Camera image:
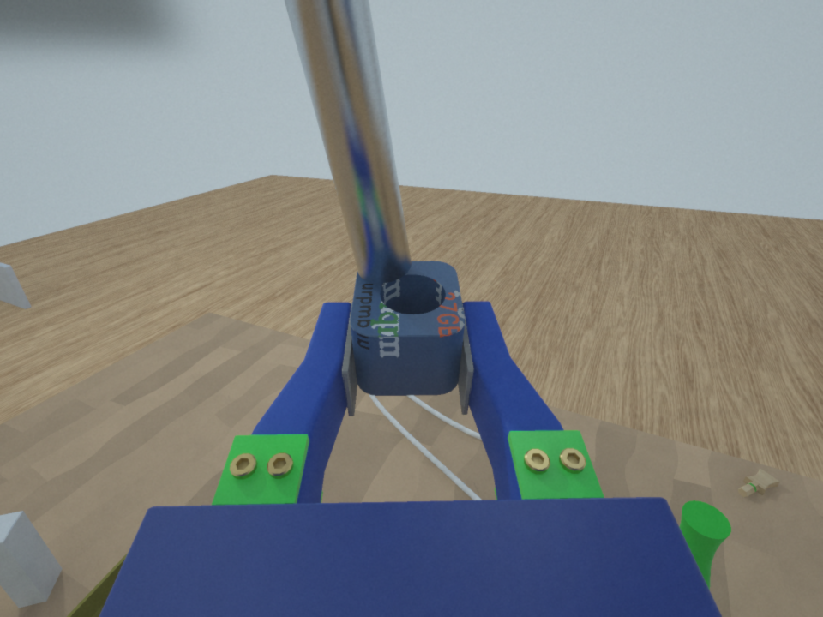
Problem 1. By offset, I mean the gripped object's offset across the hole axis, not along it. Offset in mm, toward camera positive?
-12.5 mm
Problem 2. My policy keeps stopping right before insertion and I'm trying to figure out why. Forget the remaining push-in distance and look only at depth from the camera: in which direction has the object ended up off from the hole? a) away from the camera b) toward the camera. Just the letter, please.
a
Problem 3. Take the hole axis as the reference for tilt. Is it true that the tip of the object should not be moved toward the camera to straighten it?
No
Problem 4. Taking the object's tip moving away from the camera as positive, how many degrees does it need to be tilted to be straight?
-4°
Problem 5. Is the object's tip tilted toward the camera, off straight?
No.
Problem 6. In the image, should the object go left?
No
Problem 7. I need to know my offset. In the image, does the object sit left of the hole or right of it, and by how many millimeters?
Left of it, 9.0 mm
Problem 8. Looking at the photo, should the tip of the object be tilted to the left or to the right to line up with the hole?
To the left.
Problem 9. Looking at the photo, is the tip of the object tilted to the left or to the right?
To the right.
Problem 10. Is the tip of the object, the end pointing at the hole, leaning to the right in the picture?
Yes
